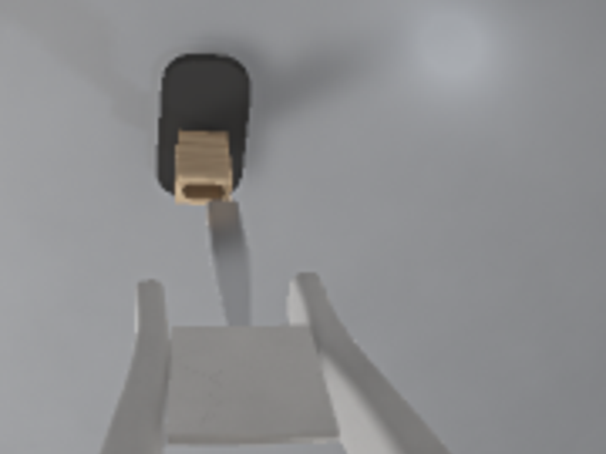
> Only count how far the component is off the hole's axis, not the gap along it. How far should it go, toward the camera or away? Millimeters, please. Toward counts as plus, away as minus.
+3.1 mm
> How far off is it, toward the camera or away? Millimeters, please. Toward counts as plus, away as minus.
-3.1 mm
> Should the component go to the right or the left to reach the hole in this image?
The left
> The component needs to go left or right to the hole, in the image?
Left
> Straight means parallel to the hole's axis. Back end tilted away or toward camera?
toward
